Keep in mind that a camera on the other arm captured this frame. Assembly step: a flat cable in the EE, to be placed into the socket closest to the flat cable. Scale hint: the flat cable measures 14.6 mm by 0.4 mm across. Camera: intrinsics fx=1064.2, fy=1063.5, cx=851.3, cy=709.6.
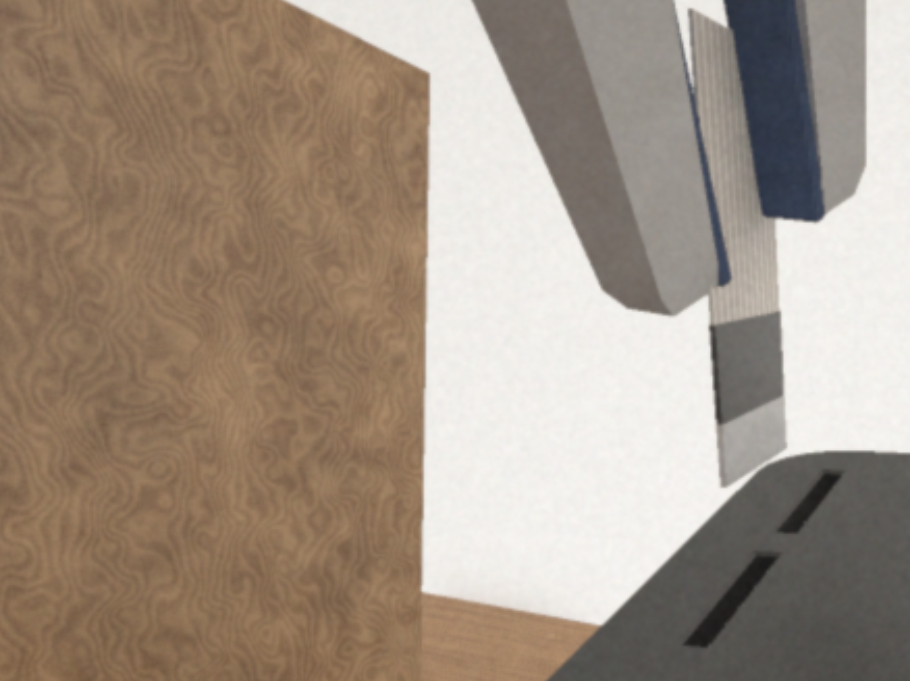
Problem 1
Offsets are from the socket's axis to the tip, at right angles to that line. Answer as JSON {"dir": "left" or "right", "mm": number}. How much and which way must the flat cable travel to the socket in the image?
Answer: {"dir": "left", "mm": 2.4}
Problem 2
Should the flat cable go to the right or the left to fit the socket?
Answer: It should go to the left.
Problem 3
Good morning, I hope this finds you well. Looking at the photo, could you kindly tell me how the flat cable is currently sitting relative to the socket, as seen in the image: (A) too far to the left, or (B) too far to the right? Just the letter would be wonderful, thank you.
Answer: B
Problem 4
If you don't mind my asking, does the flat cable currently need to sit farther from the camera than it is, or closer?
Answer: closer
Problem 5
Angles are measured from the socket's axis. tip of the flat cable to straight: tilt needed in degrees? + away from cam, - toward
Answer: +7°
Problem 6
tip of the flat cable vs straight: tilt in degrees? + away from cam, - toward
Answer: -7°
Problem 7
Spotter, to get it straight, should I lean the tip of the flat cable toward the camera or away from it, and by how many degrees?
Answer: Away from the camera, 7°
